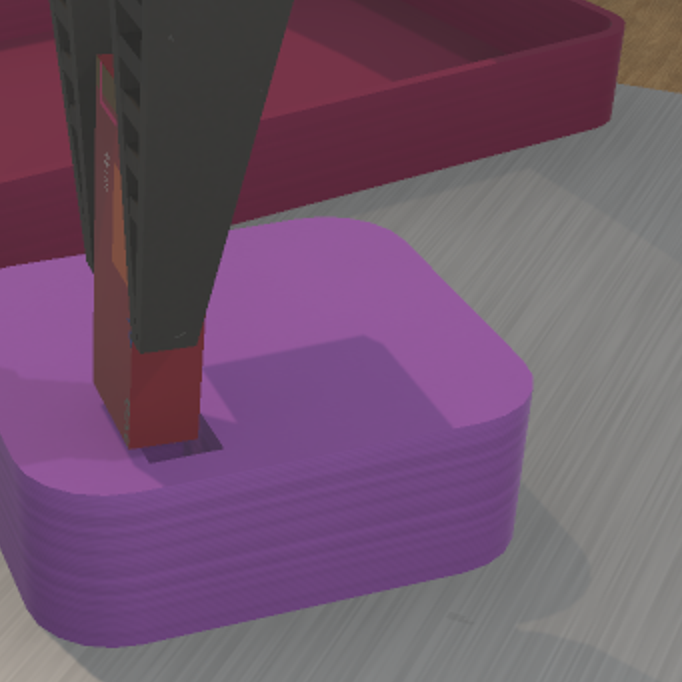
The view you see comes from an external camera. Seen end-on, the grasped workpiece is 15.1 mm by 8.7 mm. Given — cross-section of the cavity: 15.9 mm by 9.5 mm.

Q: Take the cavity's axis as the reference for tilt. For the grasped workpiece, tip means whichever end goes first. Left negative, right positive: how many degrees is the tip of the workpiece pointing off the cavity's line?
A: -3.4°

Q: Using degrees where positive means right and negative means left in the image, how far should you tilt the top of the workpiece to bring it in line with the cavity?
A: -3.4°

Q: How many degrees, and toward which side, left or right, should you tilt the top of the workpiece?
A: 3.4 degrees, left

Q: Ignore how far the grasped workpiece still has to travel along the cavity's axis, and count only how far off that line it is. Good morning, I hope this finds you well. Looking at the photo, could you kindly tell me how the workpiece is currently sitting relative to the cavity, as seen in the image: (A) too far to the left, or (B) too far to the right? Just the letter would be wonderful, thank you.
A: A

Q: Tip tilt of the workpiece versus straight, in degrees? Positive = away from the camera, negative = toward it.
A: +2.4°

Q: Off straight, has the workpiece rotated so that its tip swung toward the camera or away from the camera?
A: Away from the camera

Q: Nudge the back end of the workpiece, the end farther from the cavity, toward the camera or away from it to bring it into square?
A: Away from it
